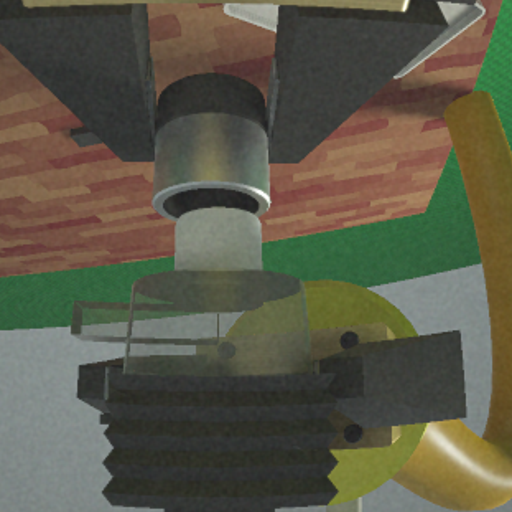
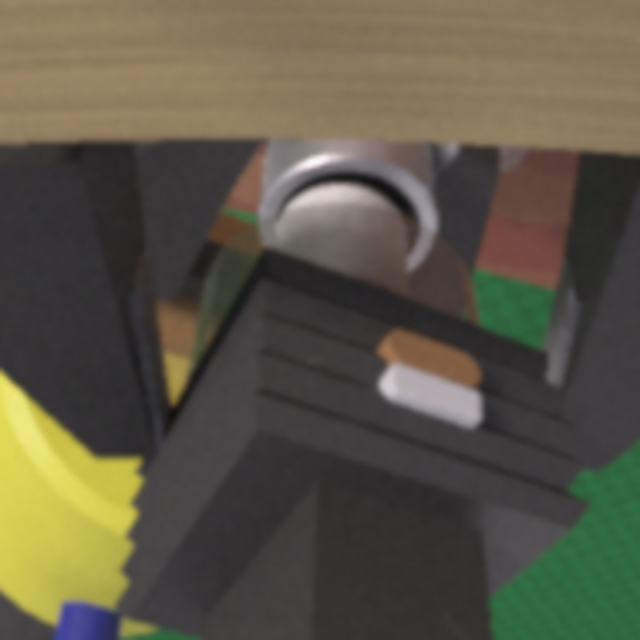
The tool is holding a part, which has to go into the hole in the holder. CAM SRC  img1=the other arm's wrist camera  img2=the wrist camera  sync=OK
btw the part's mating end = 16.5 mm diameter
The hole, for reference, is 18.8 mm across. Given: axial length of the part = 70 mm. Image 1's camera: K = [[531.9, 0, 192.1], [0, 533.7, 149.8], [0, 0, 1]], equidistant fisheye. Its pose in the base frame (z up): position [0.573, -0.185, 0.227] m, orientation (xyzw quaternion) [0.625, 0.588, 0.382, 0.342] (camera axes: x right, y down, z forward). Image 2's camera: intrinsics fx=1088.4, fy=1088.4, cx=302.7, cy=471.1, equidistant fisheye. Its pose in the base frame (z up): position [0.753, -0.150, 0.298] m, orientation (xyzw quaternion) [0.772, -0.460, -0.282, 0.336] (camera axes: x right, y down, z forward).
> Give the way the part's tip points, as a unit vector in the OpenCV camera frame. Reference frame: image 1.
[0.02, -0.89, 0.46]
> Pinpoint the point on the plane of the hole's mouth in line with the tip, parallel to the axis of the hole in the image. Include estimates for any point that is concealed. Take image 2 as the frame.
x=341, y=219
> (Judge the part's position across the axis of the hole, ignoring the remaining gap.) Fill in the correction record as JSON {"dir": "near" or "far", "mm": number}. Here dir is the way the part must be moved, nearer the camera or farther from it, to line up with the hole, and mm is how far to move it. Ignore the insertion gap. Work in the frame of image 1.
{"dir": "near", "mm": 1}
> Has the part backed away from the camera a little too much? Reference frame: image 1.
Yes
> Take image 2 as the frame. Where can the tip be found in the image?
x=340, y=233
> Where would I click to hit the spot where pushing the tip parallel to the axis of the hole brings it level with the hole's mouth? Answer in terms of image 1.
x=218, y=208
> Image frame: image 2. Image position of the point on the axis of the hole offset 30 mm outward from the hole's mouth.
x=346, y=405
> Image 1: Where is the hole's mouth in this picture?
x=211, y=207
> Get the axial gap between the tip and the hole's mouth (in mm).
3 mm
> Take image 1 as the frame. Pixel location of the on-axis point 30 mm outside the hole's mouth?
x=209, y=364
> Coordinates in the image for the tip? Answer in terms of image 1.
x=218, y=222
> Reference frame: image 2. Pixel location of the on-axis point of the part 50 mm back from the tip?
x=333, y=576
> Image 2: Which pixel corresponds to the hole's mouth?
x=348, y=227
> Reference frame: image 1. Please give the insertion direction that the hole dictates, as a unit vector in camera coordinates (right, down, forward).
[0.02, -0.89, 0.46]
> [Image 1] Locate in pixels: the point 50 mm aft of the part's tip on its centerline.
x=216, y=488
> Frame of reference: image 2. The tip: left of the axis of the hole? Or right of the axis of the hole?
left
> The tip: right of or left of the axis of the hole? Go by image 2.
left
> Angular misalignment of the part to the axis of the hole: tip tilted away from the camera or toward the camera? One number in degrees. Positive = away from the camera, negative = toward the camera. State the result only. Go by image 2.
0
